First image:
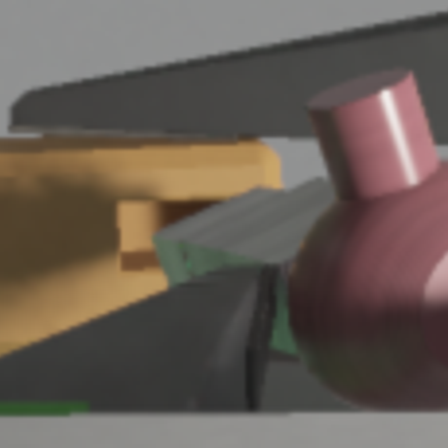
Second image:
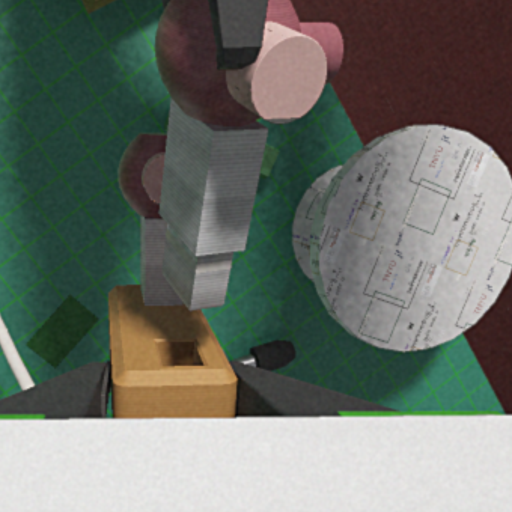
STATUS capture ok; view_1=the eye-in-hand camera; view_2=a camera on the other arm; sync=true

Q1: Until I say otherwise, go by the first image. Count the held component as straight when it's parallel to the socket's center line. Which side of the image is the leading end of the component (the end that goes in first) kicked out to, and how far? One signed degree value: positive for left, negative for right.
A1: 17.5°
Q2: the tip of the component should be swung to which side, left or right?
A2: right
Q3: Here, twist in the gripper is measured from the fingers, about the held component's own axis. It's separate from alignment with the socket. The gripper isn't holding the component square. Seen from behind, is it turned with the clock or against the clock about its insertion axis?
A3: It's turned against the clock.
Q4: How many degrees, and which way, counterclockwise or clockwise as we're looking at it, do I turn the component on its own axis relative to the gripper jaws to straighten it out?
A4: 19.9 degrees clockwise
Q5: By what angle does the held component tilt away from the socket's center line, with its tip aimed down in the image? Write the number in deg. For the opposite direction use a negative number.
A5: 3.7
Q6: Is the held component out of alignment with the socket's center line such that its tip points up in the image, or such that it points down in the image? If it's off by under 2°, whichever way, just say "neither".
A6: down
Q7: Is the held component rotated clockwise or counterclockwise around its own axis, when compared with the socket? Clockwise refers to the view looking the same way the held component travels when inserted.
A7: counterclockwise
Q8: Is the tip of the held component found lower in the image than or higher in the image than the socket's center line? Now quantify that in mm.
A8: higher, 2 mm
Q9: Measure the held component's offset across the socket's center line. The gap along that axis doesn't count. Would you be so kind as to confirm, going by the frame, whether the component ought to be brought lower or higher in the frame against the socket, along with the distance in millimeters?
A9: Lower, 2 mm
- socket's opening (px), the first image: (184, 234)
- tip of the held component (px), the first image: (212, 238)
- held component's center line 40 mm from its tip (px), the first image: (417, 285)
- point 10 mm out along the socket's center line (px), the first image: (195, 251)
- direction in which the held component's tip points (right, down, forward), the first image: [-0.51, -0.08, 0.86]
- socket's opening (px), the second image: (179, 351)
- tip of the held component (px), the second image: (191, 290)
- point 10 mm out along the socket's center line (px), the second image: (180, 300)
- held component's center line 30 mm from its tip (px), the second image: (215, 126)
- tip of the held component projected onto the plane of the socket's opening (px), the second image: (189, 354)
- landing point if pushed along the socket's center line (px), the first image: (197, 218)
